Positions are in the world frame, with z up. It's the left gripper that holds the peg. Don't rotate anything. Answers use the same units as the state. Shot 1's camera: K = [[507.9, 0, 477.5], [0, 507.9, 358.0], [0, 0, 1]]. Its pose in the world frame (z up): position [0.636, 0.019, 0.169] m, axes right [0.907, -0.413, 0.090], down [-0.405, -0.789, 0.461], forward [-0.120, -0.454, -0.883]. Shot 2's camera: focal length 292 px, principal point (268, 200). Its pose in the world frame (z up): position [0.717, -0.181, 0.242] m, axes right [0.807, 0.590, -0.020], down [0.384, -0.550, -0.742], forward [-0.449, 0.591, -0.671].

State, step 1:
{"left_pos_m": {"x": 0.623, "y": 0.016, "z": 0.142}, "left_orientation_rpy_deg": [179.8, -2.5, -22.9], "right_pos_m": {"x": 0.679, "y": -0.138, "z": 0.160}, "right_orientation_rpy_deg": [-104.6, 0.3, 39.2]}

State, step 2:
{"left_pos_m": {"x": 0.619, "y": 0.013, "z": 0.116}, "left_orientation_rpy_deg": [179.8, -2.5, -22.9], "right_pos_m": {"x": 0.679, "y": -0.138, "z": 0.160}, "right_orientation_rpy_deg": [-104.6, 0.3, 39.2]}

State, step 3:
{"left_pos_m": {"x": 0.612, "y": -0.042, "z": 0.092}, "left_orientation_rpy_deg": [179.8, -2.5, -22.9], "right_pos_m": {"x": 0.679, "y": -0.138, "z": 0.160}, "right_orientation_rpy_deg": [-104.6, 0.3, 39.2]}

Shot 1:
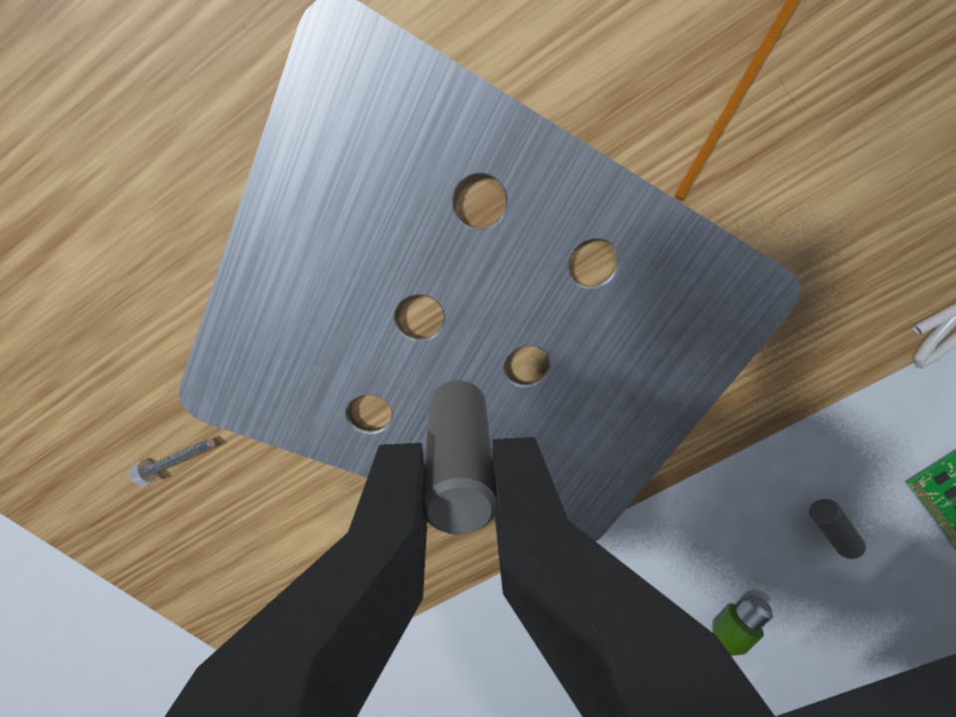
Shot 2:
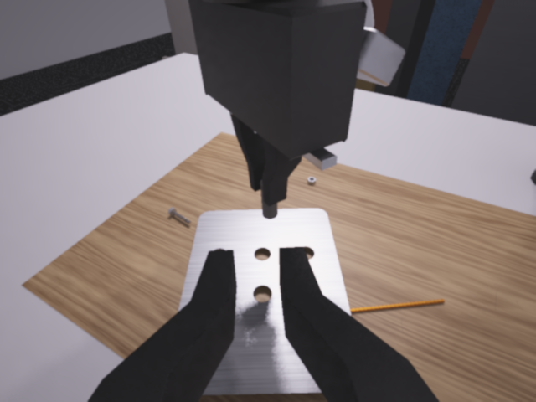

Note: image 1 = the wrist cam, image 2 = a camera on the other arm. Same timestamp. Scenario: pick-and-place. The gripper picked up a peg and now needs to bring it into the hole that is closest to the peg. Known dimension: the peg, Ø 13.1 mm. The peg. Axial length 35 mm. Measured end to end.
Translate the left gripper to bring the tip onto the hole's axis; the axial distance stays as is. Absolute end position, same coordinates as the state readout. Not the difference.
{"x": 0.601, "y": -0.042, "z": 0.092}

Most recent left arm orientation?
[179.8, -2.5, -22.9]
